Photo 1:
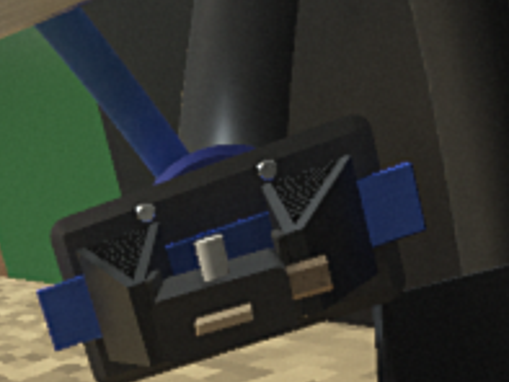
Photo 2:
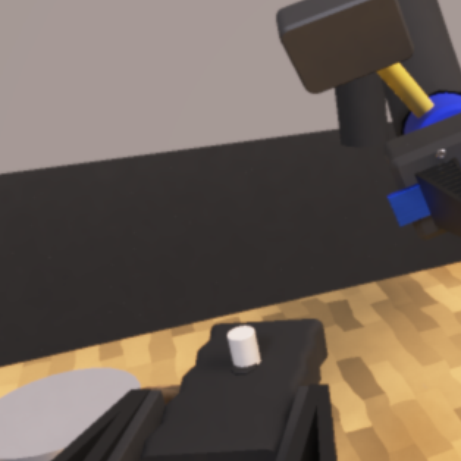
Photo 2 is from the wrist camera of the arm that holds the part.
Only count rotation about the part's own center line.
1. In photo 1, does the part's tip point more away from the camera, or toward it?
Toward
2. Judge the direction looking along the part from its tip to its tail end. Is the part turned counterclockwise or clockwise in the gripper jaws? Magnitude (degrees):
2° clockwise
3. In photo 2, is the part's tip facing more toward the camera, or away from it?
Away
